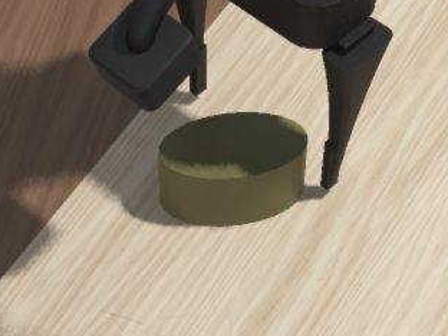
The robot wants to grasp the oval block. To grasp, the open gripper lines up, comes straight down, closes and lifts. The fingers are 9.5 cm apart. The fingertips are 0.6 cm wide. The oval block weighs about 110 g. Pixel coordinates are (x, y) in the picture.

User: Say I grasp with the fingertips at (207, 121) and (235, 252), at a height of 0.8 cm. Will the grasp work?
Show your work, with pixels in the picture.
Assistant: Way in: clear.
The fingers overlap it by 3.3 cm from their tips.
Width at the pads: 4.5 cm
Once gripped, the pads press on it about 5° from head-on.
Weight: about 110 g
Center of mass: (232, 169), 0.6 cm horizontally from the middle of where it's gripped
The pads can hold that.
Answer: Yes
